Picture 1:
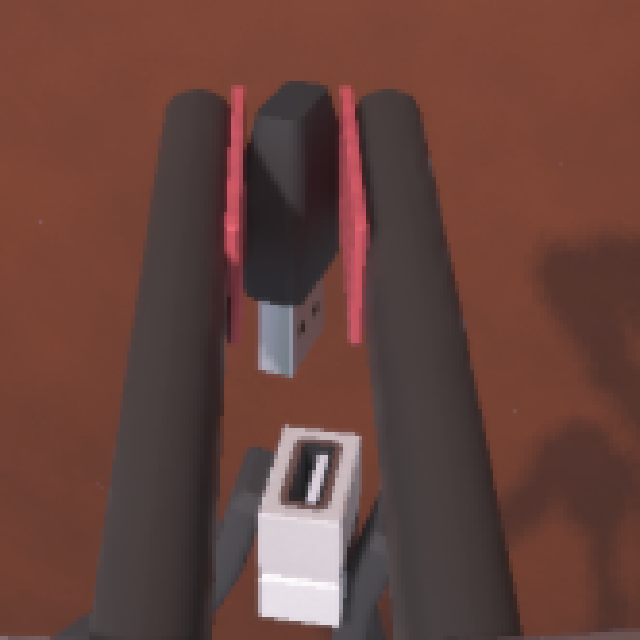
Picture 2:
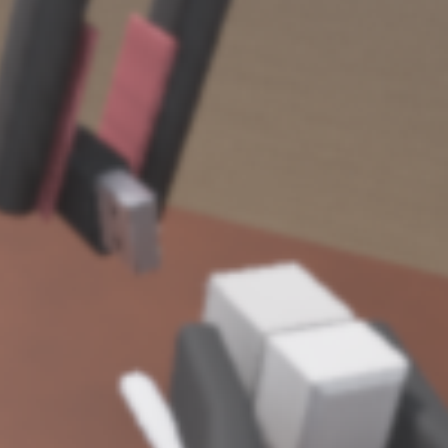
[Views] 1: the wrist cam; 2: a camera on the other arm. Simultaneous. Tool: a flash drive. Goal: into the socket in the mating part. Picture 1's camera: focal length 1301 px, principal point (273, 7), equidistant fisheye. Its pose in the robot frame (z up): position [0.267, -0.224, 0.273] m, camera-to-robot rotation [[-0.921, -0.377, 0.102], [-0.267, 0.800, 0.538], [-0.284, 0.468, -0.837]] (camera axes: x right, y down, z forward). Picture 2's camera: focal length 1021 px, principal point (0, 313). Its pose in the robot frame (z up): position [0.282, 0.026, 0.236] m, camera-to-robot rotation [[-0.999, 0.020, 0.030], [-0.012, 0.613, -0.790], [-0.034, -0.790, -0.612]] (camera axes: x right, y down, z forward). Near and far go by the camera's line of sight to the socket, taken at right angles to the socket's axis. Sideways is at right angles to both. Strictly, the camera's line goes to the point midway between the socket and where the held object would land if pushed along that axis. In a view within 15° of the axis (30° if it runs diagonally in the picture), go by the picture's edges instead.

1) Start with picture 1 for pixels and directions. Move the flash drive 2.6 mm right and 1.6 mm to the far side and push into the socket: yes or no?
No. Tilt the flash drive's back end 4° to the near side, pivoting on its tip. Roll it 10° counterclockwise, as seen from its back end. Then make that move, and slide it straight in.
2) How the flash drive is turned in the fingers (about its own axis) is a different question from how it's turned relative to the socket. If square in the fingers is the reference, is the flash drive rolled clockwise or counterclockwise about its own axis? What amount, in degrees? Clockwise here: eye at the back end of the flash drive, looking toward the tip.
Clockwise, 22°
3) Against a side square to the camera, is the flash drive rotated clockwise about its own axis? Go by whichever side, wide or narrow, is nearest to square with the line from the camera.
Yes
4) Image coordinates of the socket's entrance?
(311, 472)
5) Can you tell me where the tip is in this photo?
(292, 350)
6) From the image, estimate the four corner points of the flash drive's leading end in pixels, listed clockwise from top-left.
(292, 323), (323, 330), (291, 378), (259, 371)
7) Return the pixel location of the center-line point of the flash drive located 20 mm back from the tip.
(292, 219)
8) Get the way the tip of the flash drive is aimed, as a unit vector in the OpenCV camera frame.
[0.00, 0.94, 0.34]
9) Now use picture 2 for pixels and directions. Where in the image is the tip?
(145, 237)
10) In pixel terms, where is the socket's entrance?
(240, 335)
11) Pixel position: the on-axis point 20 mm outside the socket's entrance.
(171, 262)
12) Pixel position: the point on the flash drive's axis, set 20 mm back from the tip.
(93, 190)
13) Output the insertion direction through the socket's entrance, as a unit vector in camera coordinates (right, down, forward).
[0.30, 0.51, -0.81]
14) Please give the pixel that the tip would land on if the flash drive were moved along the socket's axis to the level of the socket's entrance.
(226, 324)
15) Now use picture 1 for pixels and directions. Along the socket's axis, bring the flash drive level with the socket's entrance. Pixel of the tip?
(293, 480)
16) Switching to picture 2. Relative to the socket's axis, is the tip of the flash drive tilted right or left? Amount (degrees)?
Right, 3°
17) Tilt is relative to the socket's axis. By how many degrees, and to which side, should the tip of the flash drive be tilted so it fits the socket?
3° to the left
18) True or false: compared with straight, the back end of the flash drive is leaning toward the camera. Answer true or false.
false
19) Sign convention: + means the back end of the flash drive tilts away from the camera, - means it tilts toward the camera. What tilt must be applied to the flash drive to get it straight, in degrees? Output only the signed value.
-3
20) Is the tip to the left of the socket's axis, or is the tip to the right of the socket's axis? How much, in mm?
Left, 0.3 mm
